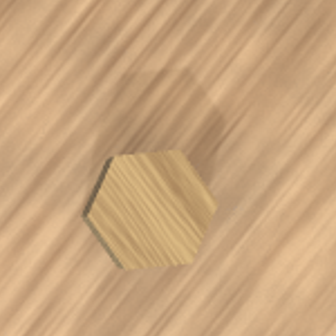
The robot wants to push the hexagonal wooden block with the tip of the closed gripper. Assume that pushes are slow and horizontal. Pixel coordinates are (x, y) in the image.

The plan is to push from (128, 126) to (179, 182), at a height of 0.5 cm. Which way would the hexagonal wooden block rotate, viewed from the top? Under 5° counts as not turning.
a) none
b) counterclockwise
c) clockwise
c
